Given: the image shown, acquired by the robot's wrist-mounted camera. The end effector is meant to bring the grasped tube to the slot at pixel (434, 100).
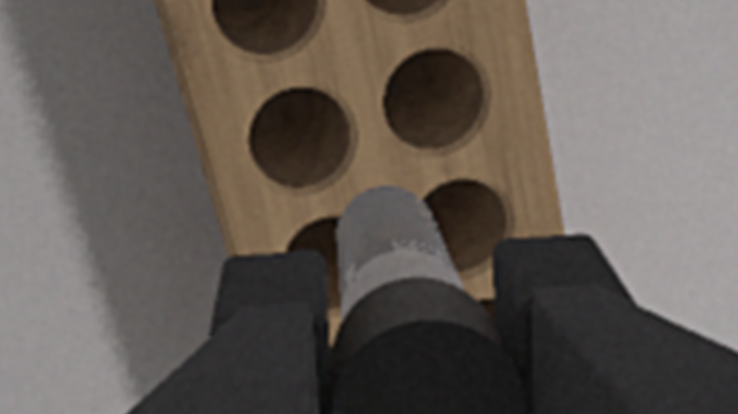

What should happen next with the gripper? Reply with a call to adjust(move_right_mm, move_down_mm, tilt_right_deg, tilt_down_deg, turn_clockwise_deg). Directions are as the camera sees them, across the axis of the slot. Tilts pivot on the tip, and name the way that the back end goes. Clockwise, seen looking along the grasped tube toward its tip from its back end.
adjust(15.4, -6.8, 10, 9, 0)
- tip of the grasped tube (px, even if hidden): (385, 232)
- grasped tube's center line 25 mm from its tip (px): (395, 273)
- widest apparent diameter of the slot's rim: 106 px
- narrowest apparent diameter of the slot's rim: 97 px
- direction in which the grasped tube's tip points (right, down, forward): [0.01, -0.29, 0.96]
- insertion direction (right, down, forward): [-0.16, -0.43, 0.89]
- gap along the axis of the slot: 37.6 mm
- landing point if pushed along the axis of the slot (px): (333, 149)
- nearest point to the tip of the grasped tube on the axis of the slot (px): (506, 174)
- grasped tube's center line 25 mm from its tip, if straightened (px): (433, 306)
